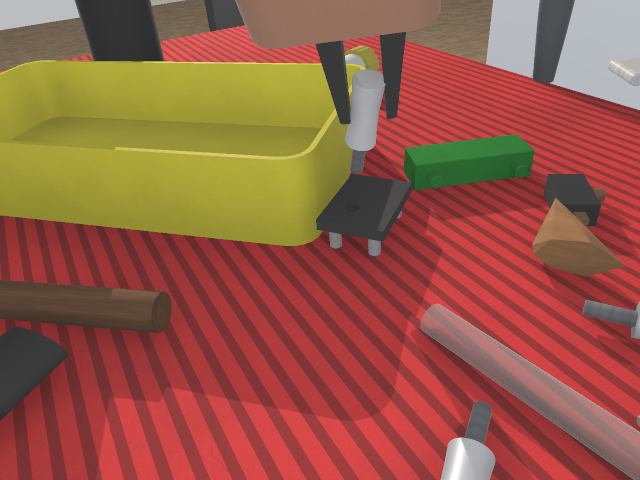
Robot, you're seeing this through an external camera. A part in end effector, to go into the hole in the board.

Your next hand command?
Swing the part's top 7° to the left and 15° further from the camera, pivoting on its tip. Move the part 1.9 mm to the left and 5.6 mm nearer to the camera. Then guide it straight in.
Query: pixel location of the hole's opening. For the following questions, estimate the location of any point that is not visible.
(352,208)
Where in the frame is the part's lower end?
(356,170)
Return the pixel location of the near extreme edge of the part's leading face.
(356,174)
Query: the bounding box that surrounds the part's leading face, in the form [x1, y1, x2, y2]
[350, 165, 362, 174]
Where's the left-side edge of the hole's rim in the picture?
(345,208)
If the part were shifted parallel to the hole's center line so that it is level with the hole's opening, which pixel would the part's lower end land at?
(357,200)
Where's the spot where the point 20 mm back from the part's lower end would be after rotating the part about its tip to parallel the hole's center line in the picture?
(354,122)
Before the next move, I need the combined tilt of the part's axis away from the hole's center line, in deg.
17
